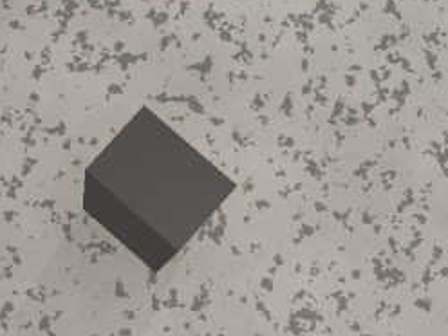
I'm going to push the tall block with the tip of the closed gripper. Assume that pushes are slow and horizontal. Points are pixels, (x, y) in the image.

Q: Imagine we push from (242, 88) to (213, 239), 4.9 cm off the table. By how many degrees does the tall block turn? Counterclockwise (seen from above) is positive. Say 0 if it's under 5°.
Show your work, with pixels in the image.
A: In the image, it goes mostly down.
The center of mass is at (150, 198). Projected to the push's height, it's at (154, 190).
The push's line passes right of the center of mass.
Pushing down, right of the center of mass, turns it clockwise.
Answer: -54
